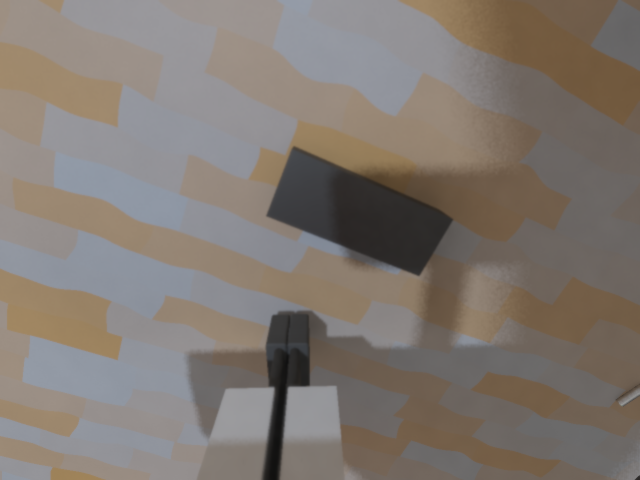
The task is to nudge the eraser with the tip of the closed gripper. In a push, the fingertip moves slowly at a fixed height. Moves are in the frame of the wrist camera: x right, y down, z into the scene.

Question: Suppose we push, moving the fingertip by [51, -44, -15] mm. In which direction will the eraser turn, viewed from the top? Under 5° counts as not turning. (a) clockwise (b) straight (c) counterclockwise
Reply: c

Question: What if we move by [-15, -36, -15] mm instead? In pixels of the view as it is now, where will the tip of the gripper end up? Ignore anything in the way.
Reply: [246, 252]
